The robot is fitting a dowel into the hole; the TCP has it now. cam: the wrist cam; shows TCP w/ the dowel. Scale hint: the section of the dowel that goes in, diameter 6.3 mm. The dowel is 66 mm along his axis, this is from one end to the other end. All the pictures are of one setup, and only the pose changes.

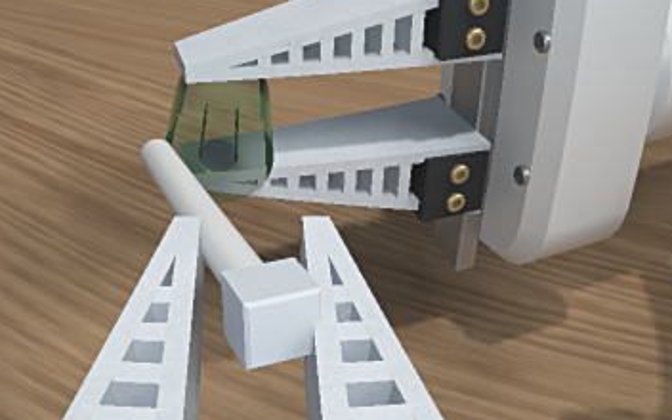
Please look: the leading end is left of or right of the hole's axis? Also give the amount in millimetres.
12 mm left
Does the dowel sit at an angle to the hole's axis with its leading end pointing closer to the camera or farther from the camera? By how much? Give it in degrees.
13° farther
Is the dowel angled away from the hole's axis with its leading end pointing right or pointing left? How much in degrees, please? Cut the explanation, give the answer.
18° left

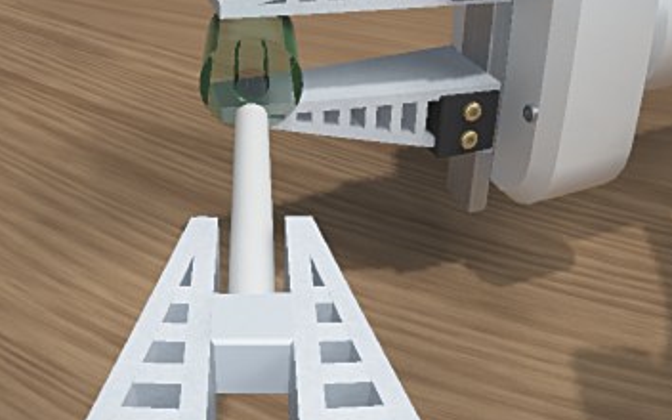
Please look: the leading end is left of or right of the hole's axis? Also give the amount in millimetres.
0 mm
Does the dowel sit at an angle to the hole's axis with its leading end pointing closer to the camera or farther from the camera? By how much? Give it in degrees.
0°
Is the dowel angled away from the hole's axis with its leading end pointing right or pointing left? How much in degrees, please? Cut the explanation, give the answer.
0°

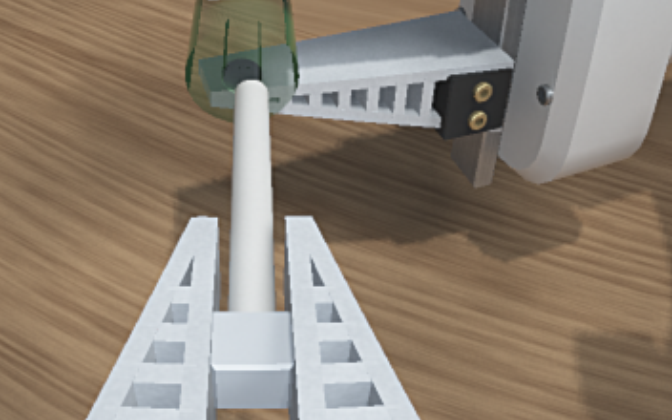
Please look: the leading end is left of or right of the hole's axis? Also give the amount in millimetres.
2 mm right
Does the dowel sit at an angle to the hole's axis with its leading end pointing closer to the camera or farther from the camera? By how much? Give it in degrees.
0°
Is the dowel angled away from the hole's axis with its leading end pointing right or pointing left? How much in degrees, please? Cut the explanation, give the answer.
0°

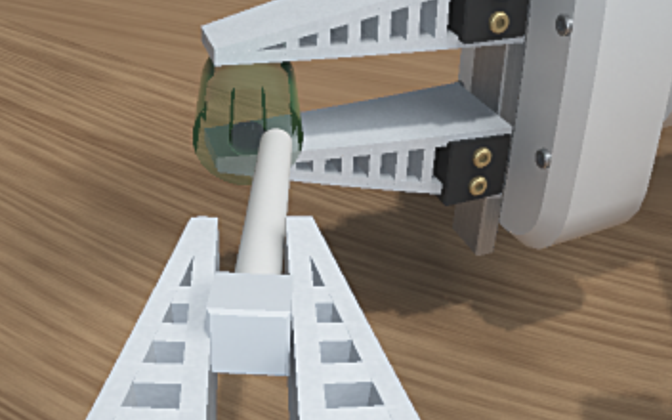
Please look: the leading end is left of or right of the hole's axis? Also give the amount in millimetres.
5 mm right
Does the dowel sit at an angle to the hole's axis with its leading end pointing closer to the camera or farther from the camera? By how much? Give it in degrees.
8° farther
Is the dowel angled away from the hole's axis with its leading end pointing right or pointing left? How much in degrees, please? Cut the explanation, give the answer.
4° right

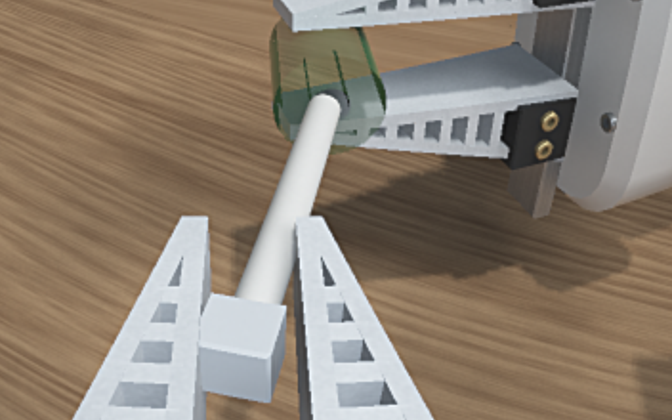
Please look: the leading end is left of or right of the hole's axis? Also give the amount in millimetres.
1 mm left
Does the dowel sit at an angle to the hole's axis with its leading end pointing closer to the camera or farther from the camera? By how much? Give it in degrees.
3° farther
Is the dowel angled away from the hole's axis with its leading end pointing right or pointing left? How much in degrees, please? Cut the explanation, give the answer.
14° right

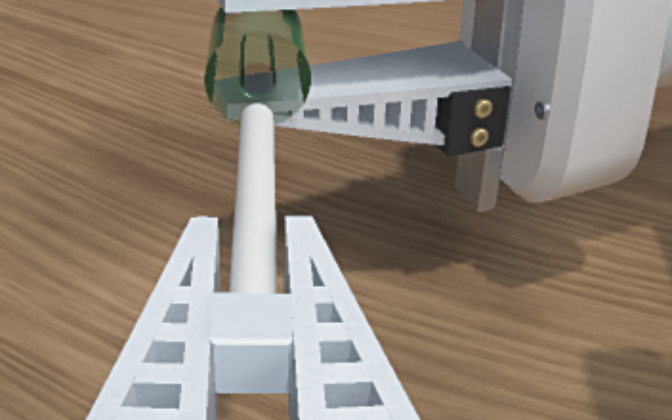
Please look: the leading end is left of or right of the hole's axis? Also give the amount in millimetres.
0 mm
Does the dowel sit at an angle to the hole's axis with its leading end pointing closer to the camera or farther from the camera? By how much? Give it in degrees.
0°
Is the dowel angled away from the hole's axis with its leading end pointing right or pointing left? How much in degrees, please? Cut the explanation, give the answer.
1° right
